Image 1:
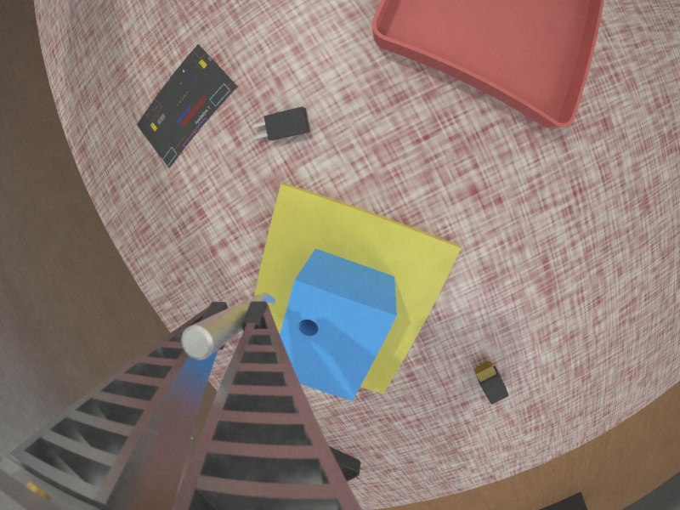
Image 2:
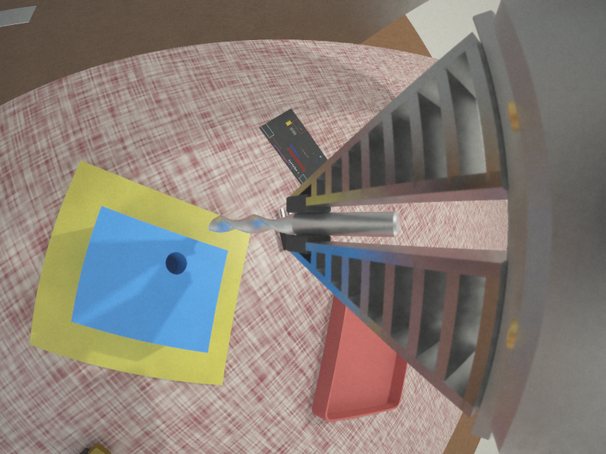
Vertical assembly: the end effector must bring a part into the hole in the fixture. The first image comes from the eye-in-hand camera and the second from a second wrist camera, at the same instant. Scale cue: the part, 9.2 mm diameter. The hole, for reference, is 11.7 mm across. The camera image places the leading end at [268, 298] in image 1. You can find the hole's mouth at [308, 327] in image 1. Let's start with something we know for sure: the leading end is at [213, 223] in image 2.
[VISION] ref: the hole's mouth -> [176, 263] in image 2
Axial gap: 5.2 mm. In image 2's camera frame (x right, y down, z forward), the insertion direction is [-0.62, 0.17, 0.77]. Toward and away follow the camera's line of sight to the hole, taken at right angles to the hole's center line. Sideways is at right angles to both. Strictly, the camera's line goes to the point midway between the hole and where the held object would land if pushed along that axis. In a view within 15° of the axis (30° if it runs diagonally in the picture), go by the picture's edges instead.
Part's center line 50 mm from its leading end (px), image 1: [243, 314]
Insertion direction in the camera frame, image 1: [0.14, -0.34, 0.93]
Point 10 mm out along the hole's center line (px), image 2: [180, 262]
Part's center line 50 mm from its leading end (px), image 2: [291, 223]
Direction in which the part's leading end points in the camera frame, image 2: [-0.86, -0.01, 0.51]
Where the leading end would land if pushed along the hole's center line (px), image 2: [210, 225]
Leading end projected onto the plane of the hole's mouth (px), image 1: [271, 294]
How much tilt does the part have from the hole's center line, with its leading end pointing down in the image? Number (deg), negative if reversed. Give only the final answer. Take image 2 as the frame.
-16.1
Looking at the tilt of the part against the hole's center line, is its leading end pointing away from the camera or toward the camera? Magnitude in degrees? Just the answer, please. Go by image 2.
Toward, 16.8°
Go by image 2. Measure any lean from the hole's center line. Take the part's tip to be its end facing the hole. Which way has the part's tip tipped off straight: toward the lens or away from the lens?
Toward the lens, by 16.8°.
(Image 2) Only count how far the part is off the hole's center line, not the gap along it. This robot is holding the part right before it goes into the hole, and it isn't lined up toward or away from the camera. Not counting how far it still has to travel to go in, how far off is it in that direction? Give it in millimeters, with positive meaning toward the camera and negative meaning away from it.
-26.2 mm
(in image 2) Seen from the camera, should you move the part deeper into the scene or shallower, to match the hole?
Shallower
